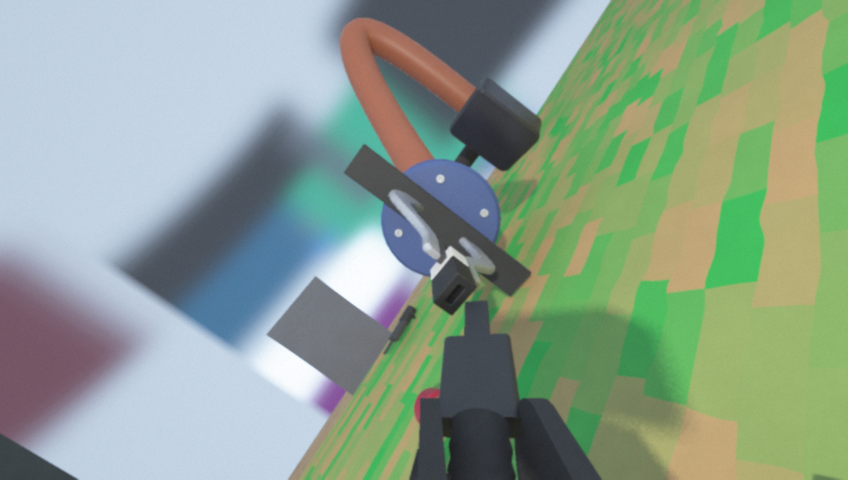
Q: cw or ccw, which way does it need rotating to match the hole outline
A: ccw
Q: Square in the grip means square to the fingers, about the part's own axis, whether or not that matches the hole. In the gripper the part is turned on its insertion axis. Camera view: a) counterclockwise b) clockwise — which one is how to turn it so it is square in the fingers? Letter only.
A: b
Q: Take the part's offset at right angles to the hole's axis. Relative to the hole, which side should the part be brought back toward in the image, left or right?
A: Left
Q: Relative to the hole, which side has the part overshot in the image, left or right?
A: Right
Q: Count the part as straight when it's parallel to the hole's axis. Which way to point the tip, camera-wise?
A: Away from the camera.
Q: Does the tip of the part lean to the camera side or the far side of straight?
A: It leans to the camera side, by 9°.
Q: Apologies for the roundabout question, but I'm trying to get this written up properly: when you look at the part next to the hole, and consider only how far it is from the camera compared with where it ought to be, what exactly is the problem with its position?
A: It's too far from the camera
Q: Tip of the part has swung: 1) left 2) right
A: 2
